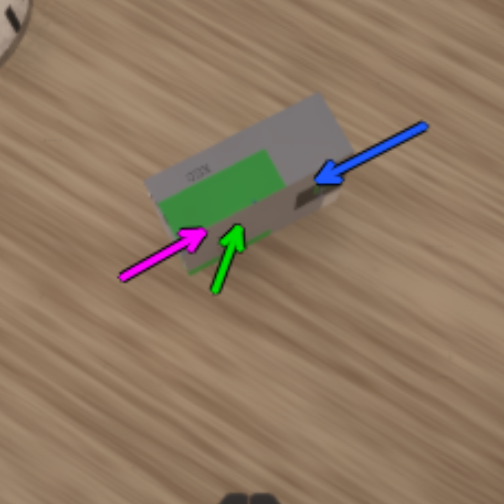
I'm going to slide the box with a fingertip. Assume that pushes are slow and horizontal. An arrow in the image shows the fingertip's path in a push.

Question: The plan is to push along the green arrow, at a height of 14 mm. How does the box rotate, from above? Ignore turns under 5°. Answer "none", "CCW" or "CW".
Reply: CW
